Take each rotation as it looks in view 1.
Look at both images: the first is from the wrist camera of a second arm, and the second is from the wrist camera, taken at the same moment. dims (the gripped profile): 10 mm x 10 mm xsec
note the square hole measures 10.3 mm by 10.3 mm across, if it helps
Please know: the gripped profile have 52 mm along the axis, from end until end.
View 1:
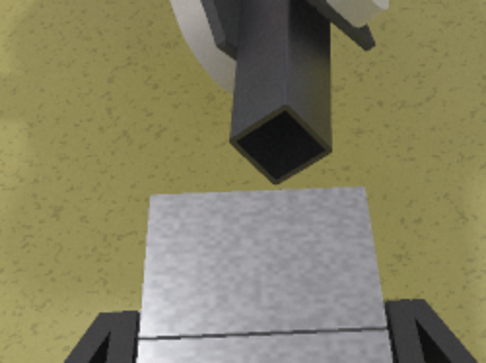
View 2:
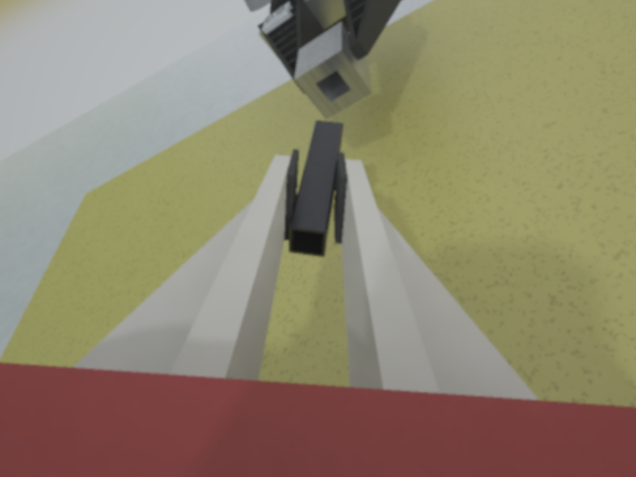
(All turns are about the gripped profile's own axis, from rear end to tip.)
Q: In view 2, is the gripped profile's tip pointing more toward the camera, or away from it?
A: Away
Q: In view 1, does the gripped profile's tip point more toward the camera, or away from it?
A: Toward
